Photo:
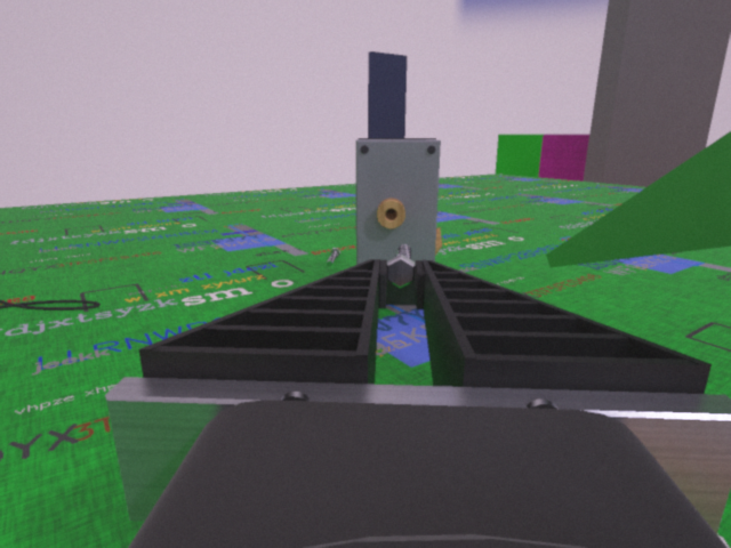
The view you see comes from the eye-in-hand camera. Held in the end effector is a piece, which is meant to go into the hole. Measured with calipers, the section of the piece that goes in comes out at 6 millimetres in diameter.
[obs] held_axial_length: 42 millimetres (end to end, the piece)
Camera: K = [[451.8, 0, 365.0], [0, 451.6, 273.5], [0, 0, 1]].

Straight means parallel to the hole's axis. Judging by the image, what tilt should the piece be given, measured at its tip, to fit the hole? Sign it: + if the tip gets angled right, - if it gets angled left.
-4°

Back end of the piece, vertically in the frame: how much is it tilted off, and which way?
4°, up

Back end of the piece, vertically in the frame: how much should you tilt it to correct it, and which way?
4°, down

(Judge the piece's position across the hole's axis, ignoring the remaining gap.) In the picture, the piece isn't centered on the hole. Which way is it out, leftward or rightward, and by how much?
Rightward, 5.6 mm

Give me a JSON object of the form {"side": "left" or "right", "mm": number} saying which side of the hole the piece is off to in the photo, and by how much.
{"side": "right", "mm": 5.6}
